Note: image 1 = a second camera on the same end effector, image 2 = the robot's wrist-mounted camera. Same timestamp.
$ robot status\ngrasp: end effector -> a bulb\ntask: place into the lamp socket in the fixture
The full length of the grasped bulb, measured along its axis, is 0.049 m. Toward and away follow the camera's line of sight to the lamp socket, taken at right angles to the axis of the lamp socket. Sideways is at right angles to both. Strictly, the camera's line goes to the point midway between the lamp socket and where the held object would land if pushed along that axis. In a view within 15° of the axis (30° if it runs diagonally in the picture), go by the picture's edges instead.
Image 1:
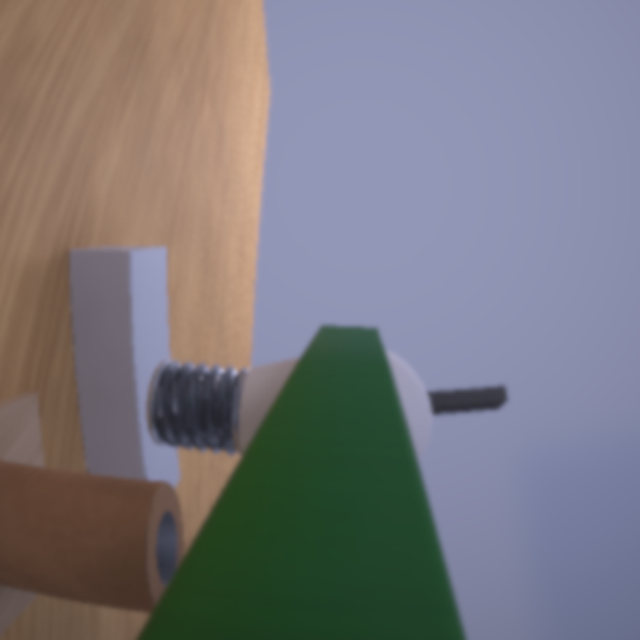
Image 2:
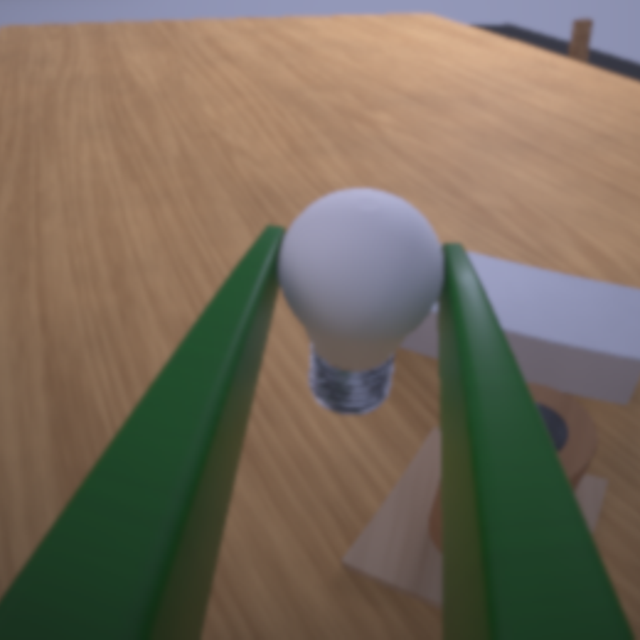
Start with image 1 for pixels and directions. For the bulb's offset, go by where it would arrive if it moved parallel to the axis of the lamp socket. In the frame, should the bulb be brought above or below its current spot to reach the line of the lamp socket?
Below
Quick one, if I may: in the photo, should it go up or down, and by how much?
Down, 30.4 mm
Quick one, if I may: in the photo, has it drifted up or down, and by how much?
Up, 30.4 mm
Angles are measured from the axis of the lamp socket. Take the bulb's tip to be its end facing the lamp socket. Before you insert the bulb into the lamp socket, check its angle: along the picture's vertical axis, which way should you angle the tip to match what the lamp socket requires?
Down
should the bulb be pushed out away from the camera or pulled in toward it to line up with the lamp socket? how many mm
pushed out away from the camera, 24.5 mm
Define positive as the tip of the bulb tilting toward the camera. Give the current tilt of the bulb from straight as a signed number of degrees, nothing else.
-4
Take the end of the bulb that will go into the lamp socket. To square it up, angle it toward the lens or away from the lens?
Toward the lens
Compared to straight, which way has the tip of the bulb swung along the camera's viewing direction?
Away from the camera
